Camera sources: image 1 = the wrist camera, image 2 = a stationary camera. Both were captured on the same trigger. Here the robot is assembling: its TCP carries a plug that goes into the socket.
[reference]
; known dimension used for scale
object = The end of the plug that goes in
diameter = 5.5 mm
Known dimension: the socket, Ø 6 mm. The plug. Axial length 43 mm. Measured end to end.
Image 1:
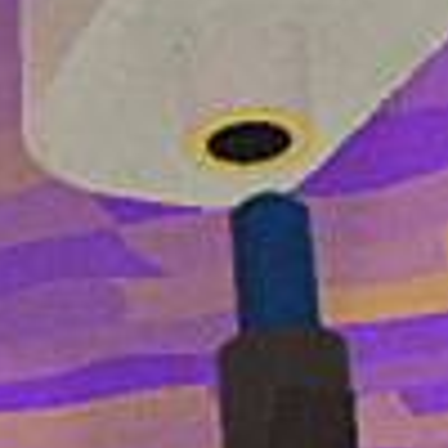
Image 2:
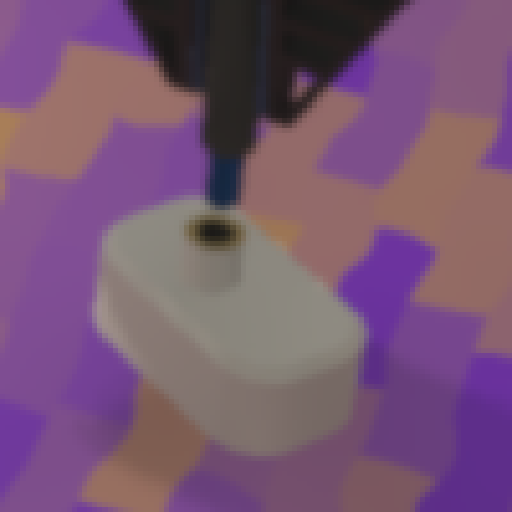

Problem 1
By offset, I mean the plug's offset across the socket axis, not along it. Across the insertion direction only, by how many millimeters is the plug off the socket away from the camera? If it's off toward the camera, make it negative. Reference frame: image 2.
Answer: +0.8 mm
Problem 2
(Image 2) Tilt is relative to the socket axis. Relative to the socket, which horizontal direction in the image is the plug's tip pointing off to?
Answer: Right
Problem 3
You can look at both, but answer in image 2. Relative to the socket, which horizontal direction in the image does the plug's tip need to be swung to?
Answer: Left
